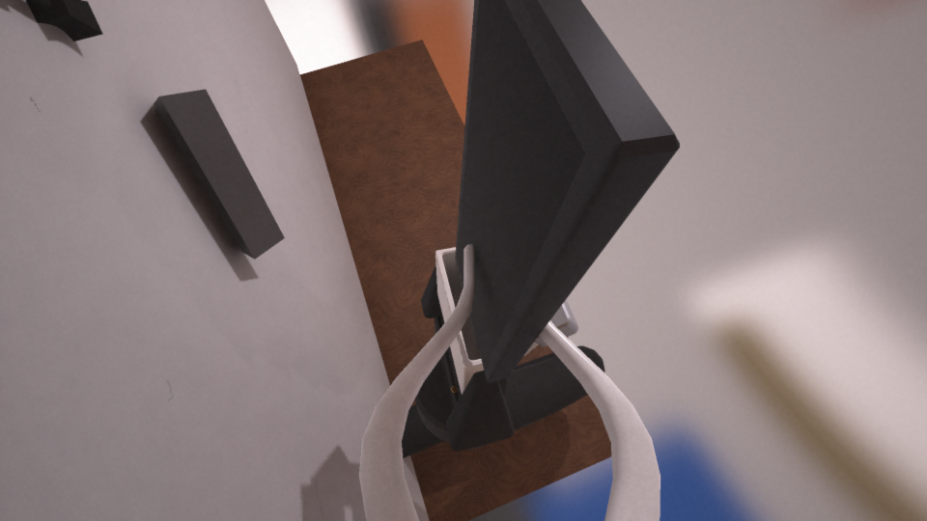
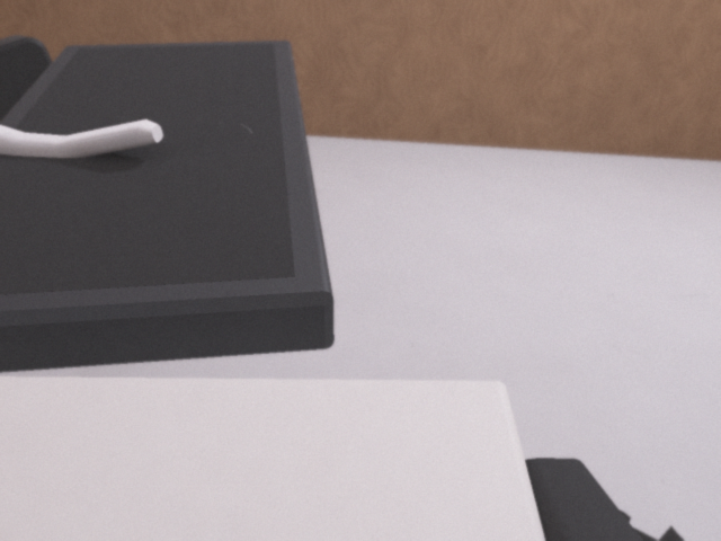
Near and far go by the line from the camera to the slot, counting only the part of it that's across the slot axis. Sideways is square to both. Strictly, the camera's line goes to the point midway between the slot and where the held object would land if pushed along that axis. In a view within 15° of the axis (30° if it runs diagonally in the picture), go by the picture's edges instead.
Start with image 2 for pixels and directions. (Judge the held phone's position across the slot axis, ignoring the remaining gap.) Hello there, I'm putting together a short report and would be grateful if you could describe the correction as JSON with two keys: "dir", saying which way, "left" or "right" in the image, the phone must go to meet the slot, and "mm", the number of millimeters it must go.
{"dir": "right", "mm": 14.8}
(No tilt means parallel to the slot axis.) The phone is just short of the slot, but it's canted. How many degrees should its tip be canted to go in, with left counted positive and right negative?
+7°
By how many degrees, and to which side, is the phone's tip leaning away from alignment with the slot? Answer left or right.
7 degrees, right
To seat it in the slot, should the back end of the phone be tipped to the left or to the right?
right
